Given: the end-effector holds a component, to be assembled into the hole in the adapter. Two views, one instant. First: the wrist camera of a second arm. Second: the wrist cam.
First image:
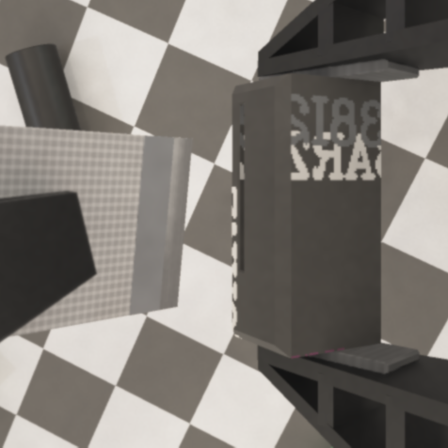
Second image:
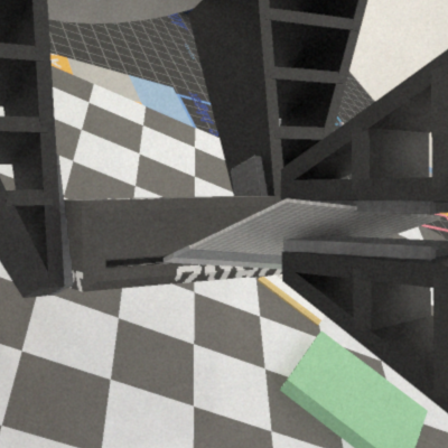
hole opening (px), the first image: [240, 187]
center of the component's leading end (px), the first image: [183, 223]
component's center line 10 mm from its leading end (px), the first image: [135, 226]
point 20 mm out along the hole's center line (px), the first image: [132, 188]
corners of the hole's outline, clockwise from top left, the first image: [238, 104], [243, 103], [243, 271], [238, 270]
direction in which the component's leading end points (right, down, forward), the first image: [0.71, 0.01, 0.71]
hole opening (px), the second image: [176, 259]
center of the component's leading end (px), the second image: [232, 264]
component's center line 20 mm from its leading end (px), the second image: [294, 239]
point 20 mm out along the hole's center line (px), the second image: [232, 268]
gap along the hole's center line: 10.8 mm
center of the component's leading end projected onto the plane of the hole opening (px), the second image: [203, 259]
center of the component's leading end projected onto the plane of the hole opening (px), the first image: [239, 221]
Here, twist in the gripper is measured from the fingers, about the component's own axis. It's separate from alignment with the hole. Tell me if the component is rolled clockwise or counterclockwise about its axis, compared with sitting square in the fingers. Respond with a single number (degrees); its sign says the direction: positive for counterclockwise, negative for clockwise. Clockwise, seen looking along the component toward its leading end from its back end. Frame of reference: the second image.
-6.8
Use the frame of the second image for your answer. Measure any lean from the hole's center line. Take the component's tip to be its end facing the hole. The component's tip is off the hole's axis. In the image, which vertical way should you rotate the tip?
Up
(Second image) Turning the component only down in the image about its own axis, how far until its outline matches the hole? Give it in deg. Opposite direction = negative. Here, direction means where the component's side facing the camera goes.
6.8
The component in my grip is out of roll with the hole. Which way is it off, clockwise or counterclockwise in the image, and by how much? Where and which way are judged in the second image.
Clockwise, by 6.8°.
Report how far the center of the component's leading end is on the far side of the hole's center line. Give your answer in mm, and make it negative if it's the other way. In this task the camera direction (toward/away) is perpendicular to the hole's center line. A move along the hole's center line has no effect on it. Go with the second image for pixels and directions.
5.8
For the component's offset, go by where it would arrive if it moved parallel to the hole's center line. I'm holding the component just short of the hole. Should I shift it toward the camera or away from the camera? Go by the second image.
I should shift it toward the camera.
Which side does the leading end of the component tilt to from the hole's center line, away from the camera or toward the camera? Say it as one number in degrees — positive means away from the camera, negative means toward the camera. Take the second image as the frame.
3.6
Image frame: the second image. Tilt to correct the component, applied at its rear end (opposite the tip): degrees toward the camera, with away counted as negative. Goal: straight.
-3.6°
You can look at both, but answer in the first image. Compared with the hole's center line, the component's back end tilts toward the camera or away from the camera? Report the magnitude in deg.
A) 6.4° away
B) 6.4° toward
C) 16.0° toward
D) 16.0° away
C
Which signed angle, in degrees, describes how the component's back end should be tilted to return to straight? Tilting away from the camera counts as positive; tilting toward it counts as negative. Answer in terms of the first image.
+16.0°
